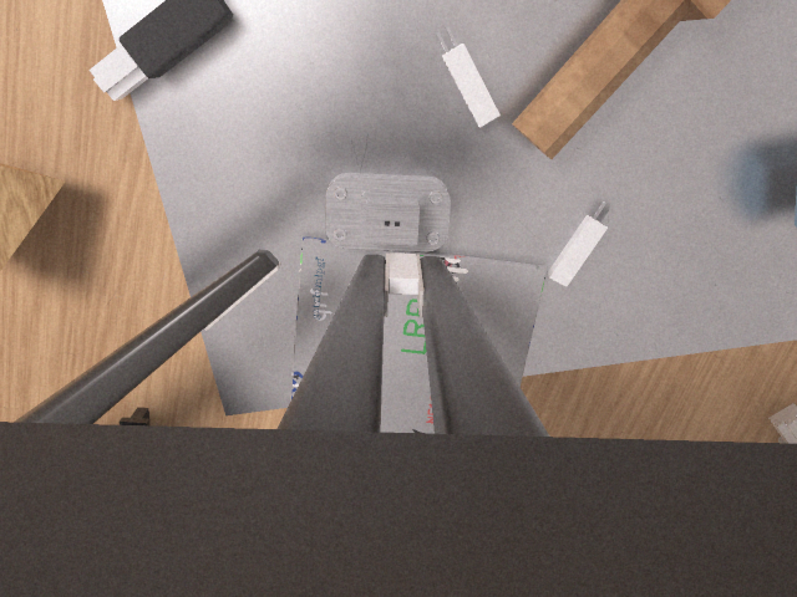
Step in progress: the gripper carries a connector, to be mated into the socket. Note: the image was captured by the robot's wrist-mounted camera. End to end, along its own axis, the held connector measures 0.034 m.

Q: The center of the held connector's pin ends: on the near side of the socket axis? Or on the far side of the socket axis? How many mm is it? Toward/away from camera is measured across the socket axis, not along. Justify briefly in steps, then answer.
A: Tip at (401, 254), socket at (392, 224)
Gap along the axis ≈ 20.2 mm
Pushed straight in, it lands at (400, 236)
Its miss has a component of 12.4 px to the far side
Scale that way ≈ 2.81 px/mm
Offset = 12.4 / 2.81 = 4.4 mm
So: far side, 4.4 mm
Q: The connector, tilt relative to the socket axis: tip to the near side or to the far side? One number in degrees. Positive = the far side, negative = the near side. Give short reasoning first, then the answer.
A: If it were straight, the connector would be seen about 18° from end-on
It's seen about 14° from end-on
Its rear end leans 18 - 14 = 4° to the near side, so its tip points to the far side
So: 4
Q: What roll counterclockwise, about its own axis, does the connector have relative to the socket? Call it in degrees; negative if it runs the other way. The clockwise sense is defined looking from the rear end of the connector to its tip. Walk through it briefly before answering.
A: Across its tip, its midline runs from (394, 254) to (408, 254)
Matched to the socket, that would run from (394, 254) to (408, 254)
So it's rolled about 0°
So: 0
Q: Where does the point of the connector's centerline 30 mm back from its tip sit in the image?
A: (403, 282)
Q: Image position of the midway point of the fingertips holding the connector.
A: (402, 265)
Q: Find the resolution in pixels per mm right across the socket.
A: 2.9
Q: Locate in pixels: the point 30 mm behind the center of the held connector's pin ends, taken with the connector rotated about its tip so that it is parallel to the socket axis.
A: (403, 288)
